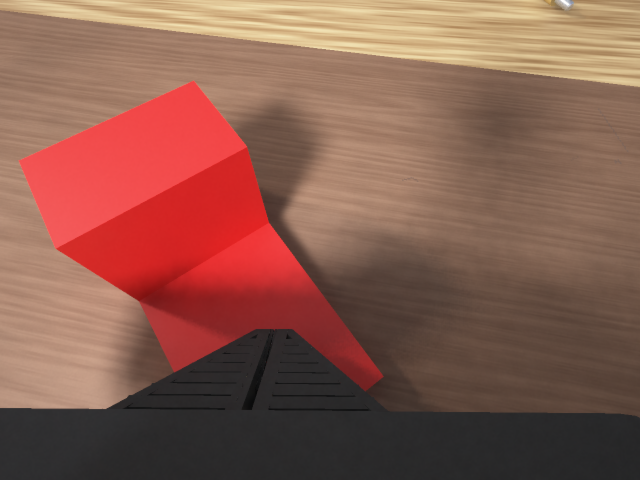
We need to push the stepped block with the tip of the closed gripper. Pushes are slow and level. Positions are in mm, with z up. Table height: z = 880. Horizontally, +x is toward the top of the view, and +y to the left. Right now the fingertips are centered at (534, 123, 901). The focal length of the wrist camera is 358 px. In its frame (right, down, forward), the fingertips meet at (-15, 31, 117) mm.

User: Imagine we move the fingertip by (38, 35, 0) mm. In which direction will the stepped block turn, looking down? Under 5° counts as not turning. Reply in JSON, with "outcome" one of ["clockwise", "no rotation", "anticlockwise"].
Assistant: {"outcome": "no rotation"}
